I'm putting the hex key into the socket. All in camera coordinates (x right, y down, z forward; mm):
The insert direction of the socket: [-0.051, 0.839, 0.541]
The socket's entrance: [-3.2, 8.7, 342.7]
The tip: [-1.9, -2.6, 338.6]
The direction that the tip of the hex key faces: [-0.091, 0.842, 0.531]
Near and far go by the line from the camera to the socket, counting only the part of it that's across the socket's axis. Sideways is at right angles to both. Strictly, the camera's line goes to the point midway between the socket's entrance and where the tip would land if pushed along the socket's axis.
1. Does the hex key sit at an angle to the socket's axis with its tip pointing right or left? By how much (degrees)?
2 degrees left
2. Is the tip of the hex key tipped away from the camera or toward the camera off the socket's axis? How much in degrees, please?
1 degree toward
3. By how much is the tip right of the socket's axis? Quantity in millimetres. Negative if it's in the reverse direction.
1
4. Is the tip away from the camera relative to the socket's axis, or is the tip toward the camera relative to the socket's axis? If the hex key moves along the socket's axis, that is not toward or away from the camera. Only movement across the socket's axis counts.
Away
